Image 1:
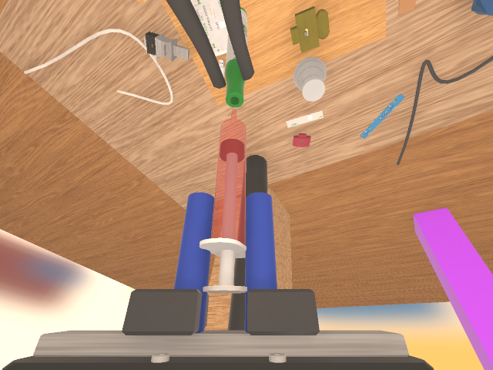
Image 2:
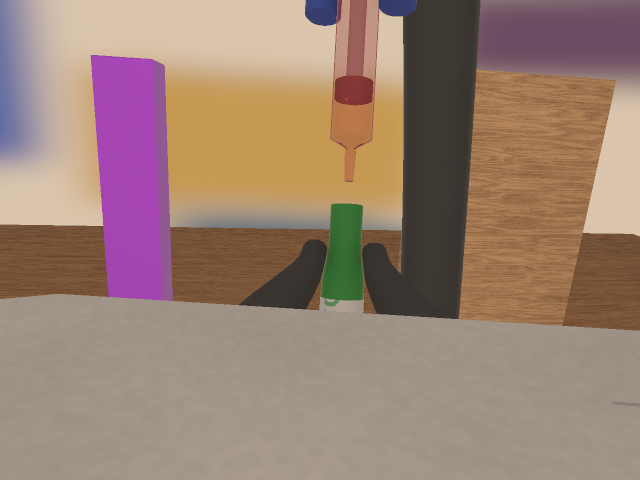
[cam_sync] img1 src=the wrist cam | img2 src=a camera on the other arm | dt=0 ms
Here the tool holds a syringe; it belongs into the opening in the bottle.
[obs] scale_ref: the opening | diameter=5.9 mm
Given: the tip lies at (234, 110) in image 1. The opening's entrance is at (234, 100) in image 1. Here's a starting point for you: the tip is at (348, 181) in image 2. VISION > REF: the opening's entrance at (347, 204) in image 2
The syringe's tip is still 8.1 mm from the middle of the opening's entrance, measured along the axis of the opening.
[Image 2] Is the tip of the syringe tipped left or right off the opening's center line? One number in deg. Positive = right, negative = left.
0

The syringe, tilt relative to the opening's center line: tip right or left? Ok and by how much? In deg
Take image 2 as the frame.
0°
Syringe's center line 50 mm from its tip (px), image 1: (230, 182)
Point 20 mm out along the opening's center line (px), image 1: (233, 124)
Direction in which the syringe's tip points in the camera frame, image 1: [0.00, -0.87, 0.49]
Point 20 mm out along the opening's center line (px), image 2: (350, 146)
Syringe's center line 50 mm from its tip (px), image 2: (356, 35)
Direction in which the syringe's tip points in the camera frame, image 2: [-0.05, 1.00, 0.00]
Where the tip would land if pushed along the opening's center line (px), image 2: (347, 204)
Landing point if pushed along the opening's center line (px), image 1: (234, 101)

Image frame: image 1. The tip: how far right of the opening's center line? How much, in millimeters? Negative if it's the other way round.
0
